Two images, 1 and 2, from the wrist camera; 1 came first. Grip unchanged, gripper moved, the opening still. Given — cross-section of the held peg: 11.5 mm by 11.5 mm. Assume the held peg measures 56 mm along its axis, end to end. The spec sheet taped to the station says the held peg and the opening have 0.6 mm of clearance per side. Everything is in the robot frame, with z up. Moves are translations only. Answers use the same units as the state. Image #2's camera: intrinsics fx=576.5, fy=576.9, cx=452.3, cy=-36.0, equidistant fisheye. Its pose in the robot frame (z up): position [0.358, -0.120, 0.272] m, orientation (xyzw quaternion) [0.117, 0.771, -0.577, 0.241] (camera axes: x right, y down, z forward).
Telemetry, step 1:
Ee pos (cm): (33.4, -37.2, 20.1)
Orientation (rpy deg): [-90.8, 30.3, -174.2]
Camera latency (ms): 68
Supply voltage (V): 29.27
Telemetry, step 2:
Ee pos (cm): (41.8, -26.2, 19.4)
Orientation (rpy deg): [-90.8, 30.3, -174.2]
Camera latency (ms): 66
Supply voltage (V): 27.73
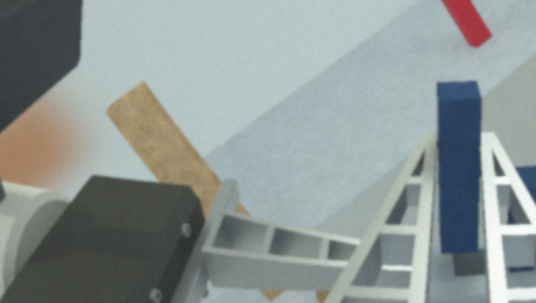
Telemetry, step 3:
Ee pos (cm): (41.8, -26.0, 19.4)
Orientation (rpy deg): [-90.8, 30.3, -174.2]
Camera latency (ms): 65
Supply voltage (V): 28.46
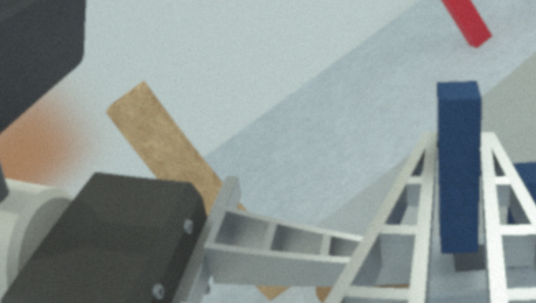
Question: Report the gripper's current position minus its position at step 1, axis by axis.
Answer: (8.4, 11.2, -0.7)
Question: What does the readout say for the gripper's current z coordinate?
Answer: 19.4
